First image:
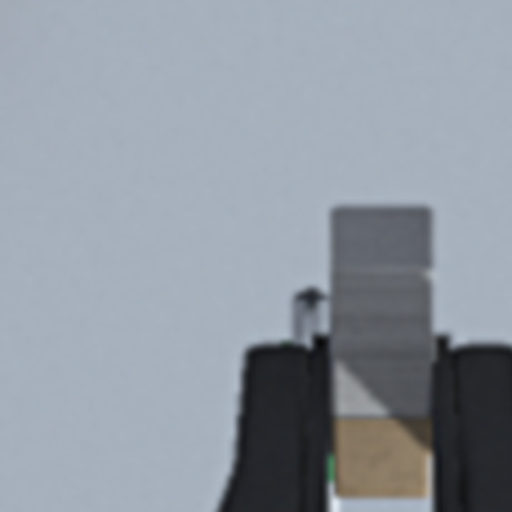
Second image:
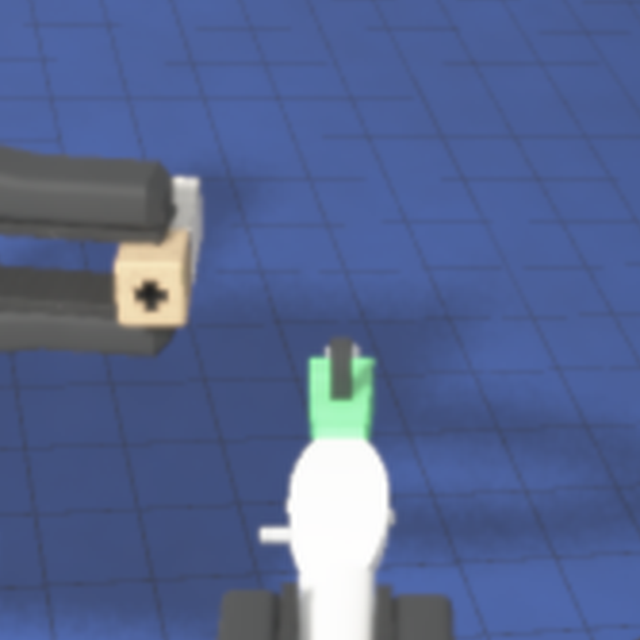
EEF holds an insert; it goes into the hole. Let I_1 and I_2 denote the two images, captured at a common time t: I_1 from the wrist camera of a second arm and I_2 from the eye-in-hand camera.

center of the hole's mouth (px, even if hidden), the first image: (381, 468)
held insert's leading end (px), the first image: (311, 296)
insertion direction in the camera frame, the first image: [-0.01, -0.73, -0.68]
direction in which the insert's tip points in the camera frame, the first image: [-0.01, -0.73, -0.68]
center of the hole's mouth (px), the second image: (150, 295)
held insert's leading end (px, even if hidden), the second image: (342, 349)
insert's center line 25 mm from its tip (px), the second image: (340, 447)
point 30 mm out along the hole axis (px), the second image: (125, 411)
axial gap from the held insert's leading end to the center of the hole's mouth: 0 mm
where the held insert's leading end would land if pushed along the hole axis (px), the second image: (342, 348)
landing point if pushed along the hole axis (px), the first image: (311, 295)

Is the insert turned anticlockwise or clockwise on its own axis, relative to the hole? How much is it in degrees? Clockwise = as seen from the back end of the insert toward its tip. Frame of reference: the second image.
1 degree anticlockwise

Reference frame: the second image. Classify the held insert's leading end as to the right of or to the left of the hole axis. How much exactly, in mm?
26 mm right

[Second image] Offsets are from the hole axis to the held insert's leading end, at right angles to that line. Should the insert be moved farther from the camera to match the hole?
No

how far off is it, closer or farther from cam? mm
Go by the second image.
farther, 4 mm

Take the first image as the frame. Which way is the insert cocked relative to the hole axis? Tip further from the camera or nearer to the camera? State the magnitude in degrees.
Hard to tell from this view: probably between 21 degrees nearer and 12 degrees further. I'd look again from closer, or from another side.
